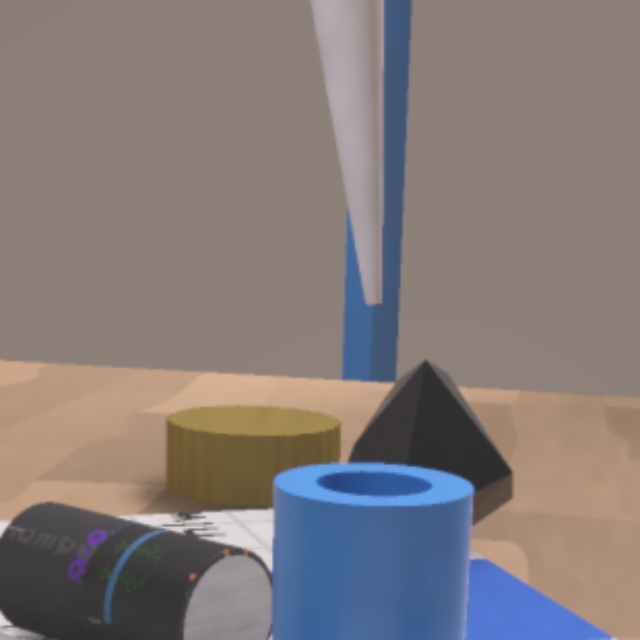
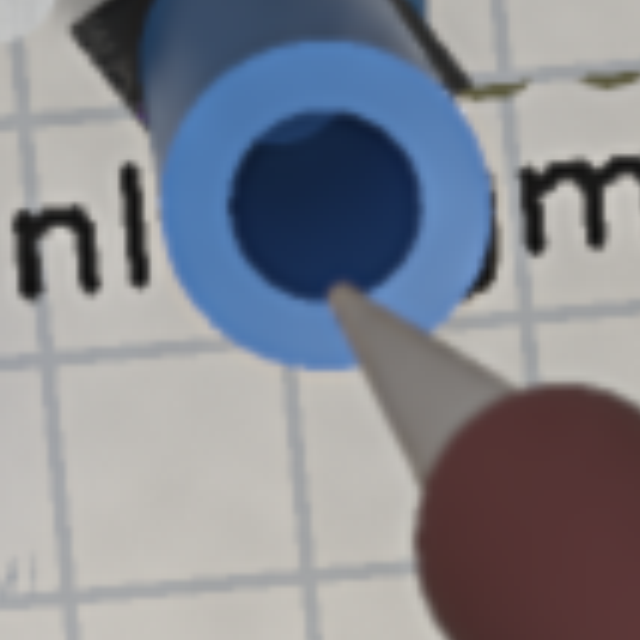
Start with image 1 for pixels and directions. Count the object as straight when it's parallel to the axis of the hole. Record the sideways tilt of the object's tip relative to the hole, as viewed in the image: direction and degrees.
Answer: Right, 7°
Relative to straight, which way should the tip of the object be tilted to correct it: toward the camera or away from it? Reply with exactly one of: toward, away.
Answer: away
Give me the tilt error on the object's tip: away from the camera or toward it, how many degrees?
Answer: Toward the camera, 5°
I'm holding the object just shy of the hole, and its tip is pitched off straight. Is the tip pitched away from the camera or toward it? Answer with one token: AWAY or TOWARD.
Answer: TOWARD
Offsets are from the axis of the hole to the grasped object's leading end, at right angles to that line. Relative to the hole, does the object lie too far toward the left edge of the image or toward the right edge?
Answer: It lies too far toward the left edge.
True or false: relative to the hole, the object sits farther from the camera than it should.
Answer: False
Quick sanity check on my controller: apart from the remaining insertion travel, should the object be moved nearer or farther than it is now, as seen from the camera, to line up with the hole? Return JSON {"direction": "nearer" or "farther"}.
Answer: {"direction": "farther"}
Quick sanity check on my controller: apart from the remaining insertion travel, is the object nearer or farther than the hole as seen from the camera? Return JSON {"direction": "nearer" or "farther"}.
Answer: {"direction": "nearer"}
